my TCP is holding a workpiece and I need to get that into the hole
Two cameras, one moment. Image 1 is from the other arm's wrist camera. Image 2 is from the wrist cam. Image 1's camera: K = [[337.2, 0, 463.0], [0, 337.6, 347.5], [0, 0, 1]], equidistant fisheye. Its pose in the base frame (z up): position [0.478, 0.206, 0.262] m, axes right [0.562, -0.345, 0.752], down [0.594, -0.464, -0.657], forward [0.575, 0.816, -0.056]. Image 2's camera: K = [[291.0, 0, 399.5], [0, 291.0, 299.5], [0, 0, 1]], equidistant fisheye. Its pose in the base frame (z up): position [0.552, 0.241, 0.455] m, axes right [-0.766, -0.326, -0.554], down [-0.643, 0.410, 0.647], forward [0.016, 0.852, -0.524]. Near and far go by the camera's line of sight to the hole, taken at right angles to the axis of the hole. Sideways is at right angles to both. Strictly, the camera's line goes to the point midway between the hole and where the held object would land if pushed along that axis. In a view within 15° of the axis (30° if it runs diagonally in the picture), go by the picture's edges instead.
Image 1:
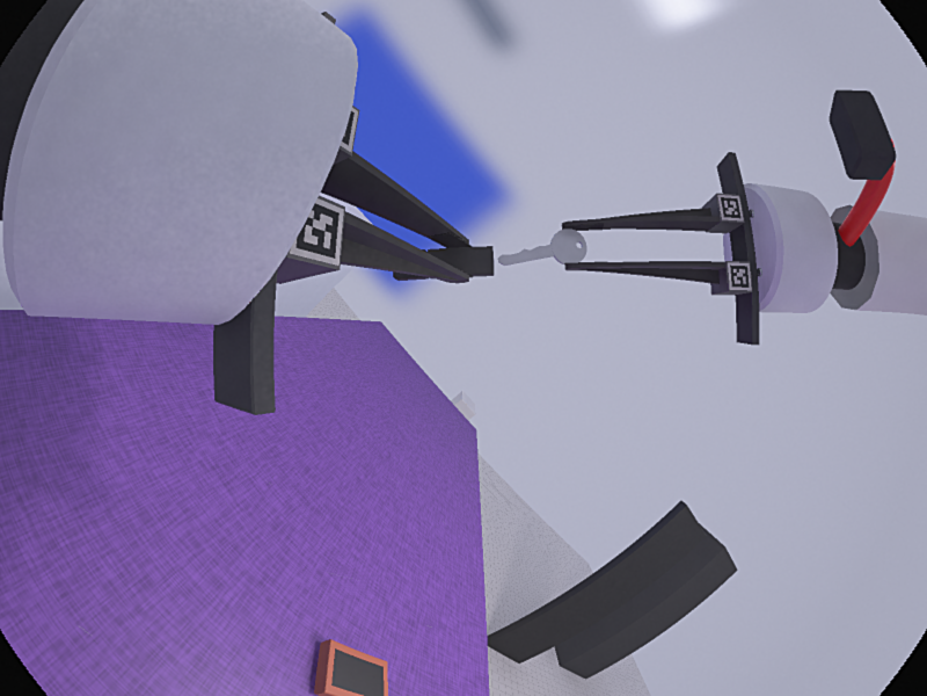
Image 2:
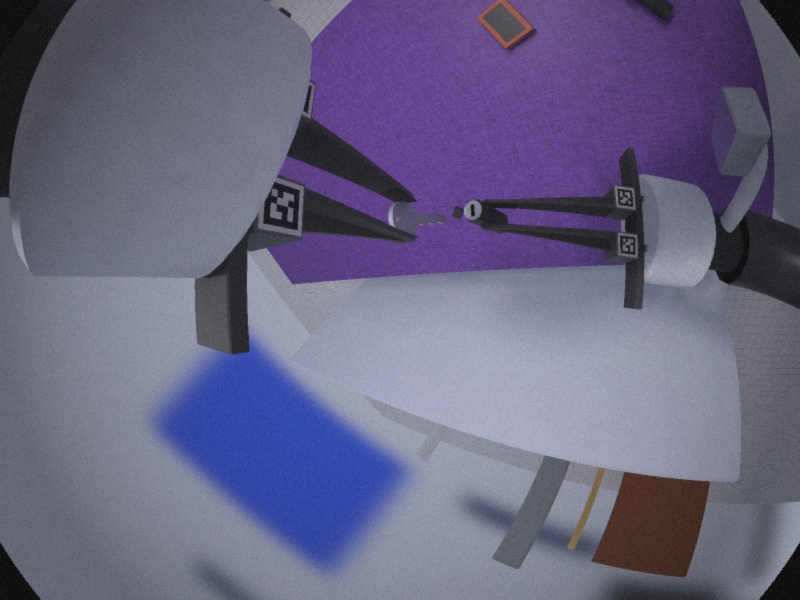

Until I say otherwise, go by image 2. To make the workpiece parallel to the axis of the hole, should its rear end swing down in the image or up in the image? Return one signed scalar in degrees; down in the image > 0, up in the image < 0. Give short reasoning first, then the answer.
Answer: Tip at (445, 220)
50 mm back along its center line: (394, 219)
If it were straight, that would be at (393, 204)
The difference has a component of 13.7 px down in the image
At about 1.74 px/mm, that's 13.7 / 1.74 = 7.9 mm
Its rear end leans asin(7.9 / 50) = 9° that way, so its tip points up in the image
Answer: -9
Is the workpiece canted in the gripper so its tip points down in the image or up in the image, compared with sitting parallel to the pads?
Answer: Up
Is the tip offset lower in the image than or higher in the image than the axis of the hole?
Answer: Lower
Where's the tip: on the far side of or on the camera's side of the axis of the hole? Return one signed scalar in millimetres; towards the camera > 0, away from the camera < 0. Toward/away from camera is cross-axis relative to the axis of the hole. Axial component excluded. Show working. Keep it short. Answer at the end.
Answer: Image 2: tip at (445, 220), hole at (472, 210)
Image 1: tip at (498, 260), hole at (493, 261)
Let g be the gap along the axis, d the offset away from image 2's camera, and s the offset downward in image 2
s ≈ 13.2 mm
In image 2 it looks 14.8 mm out along the axis: 0.55 g + 0.84 d - 0.05 s = 14.8
In image 1 it looks 2.8 mm out along the axis: 1.0 g - 0.03 d - 0.03 s = 2.8
Solving: g = 3.7 mm, d = 16.0 mm
Answer: -16.0
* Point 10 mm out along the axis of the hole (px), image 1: (512, 260)
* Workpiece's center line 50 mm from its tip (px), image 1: (580, 245)
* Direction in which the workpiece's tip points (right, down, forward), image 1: [-0.98, 0.21, 0.06]
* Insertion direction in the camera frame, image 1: [-1.00, 0.03, 0.06]
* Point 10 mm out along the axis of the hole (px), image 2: (464, 206)
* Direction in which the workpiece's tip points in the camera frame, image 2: [0.69, -0.20, 0.70]
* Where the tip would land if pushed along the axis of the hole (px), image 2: (448, 221)
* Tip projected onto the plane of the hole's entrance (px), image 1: (491, 260)
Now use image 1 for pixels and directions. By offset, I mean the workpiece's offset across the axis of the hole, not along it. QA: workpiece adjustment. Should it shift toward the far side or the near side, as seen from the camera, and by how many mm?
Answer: Near side, 20.8 mm
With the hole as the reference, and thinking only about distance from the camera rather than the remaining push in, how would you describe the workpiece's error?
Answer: Further from the camera than the target
